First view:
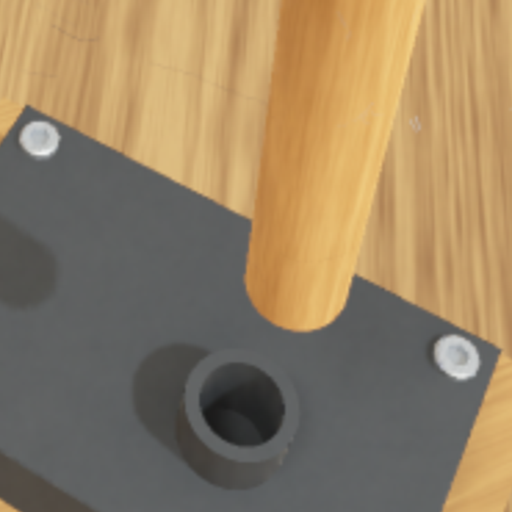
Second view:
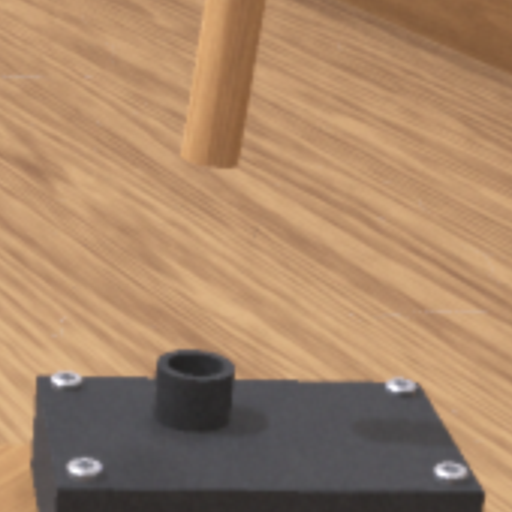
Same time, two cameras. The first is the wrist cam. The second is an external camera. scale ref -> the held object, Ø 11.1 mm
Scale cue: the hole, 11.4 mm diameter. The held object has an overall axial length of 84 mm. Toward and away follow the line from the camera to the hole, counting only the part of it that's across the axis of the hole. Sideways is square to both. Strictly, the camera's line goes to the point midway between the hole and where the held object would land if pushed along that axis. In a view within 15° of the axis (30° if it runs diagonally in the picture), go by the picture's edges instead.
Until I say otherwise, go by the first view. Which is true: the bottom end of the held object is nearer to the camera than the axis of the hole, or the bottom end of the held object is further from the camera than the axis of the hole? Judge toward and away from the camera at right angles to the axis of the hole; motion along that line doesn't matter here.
Nearer
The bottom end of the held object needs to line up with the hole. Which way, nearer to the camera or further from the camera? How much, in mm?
Further, 1.9 mm
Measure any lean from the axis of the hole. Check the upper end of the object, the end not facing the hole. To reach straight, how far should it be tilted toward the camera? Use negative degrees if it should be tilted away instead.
-3°
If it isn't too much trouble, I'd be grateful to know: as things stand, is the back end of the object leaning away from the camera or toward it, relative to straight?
Toward
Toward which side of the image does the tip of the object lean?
Right
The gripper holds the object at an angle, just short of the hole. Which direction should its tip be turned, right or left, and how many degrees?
Left, 5 degrees
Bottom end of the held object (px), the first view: [296, 282]
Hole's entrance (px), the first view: [241, 403]
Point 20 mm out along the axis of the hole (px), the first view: [265, 343]
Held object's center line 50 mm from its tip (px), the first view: [347, 22]
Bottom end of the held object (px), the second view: [209, 160]
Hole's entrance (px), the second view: [196, 364]
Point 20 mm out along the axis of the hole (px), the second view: [205, 268]
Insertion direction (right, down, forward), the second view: [-0.10, 0.94, 0.31]
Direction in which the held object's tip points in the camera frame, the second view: [-0.17, 0.96, 0.24]
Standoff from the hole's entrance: 41.2 mm
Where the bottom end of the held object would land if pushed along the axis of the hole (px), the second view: [190, 360]
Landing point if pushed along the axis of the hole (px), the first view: [241, 418]
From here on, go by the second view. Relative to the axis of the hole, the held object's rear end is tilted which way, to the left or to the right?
Right
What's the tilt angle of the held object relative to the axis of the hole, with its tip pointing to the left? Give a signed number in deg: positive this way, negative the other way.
+4
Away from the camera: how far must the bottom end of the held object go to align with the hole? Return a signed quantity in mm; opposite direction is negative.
-1.7
